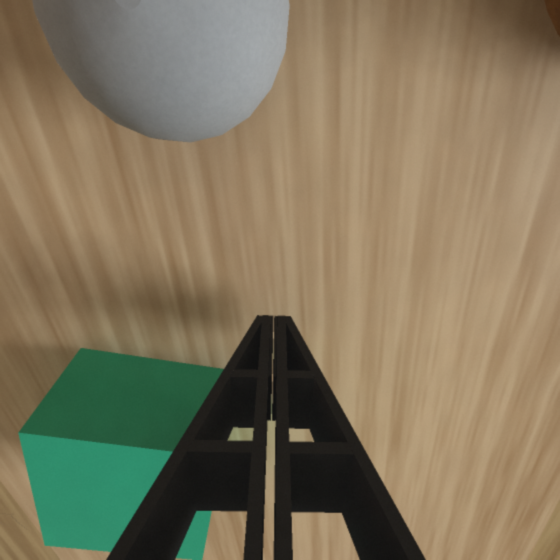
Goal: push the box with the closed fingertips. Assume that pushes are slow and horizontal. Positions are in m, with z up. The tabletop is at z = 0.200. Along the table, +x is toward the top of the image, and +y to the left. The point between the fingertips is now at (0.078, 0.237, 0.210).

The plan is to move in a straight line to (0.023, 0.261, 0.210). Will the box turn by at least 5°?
Yes

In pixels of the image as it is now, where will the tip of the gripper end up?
(211, 449)

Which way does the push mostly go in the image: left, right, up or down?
down

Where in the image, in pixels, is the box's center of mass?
(142, 455)
